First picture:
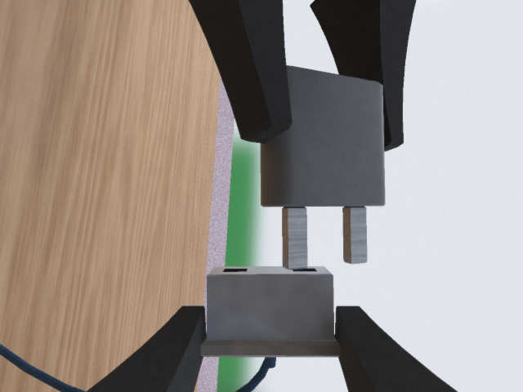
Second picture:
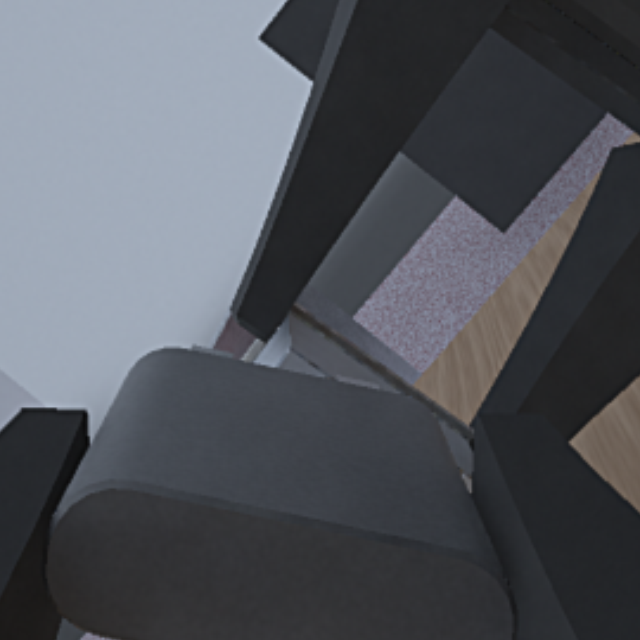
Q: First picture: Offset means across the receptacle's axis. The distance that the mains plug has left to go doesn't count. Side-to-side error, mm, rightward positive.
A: 17.7 mm

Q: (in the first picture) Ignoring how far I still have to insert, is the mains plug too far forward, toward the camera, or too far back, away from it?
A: It's too far forward.

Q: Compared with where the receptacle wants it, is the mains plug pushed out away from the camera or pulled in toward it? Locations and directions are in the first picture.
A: Pulled in
